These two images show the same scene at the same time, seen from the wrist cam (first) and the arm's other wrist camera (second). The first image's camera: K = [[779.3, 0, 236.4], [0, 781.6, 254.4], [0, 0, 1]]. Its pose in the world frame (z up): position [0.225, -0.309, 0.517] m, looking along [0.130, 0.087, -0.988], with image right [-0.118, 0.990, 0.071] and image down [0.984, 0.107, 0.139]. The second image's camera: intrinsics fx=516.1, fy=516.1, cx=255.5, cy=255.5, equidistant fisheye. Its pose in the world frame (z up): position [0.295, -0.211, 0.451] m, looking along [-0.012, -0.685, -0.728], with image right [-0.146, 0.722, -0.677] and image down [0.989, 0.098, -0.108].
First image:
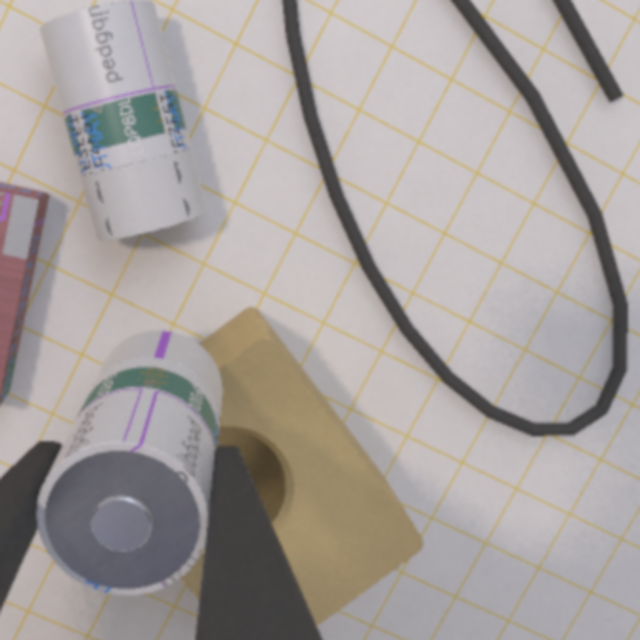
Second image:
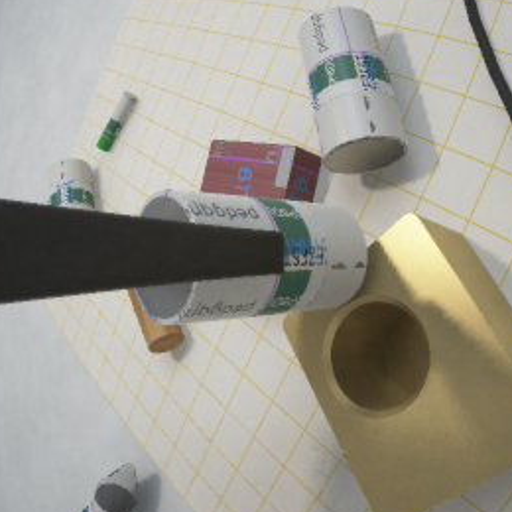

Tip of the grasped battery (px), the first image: (160, 388)
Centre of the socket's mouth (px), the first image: (226, 491)
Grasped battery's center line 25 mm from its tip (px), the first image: (147, 432)
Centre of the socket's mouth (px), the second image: (373, 356)
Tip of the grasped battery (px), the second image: (326, 256)
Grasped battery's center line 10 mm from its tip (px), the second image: (305, 256)
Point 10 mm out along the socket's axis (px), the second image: (355, 358)
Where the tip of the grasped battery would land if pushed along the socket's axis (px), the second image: (330, 257)
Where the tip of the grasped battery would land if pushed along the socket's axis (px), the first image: (160, 385)
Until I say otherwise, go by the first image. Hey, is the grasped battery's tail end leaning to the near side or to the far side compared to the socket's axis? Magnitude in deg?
6 degrees to the far side
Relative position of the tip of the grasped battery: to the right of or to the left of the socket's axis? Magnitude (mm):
17 mm left
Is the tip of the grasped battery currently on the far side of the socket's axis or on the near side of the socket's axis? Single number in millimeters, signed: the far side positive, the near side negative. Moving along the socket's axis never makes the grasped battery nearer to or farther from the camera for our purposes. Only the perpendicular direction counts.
-31
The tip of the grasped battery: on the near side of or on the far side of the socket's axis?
Near side
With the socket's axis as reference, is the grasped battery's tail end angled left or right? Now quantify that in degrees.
6 degrees left
